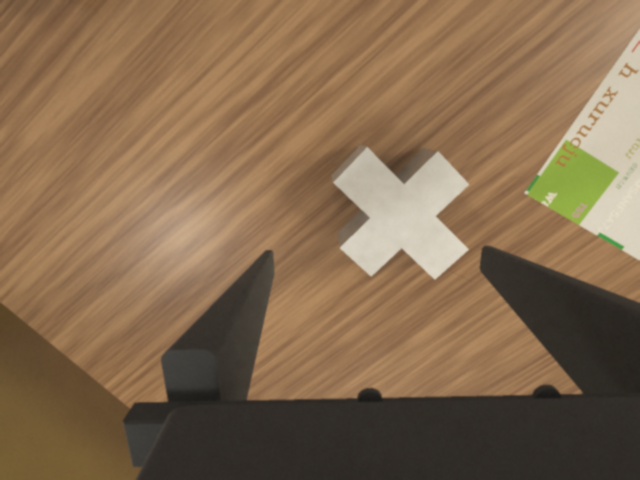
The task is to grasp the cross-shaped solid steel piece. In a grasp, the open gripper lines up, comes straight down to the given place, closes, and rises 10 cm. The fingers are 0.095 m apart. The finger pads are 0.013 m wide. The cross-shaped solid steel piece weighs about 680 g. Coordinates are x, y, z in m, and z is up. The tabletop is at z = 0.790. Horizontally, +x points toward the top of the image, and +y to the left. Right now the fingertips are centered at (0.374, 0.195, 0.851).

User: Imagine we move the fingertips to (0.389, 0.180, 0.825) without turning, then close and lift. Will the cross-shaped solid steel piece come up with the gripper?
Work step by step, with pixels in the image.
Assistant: Open fingertips: (307, 216) and (492, 213)
Their height above the table: 0.035 m
Way in: clear.
Between the pads: nothing. They close 0.007 m short of it.
Answer: No

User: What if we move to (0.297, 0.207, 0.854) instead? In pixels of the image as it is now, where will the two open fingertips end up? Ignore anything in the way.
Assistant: (255, 403) and (440, 400)

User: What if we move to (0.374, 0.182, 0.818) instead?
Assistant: (304, 241) and (479, 238)

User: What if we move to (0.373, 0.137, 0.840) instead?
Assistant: (394, 255) and (588, 251)

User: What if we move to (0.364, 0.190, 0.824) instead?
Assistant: (289, 262) and (465, 258)

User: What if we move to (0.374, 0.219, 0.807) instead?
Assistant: (240, 235) and (406, 231)

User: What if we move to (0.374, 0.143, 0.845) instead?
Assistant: (383, 257) and (583, 253)

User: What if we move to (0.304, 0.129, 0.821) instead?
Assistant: (395, 355) and (555, 351)
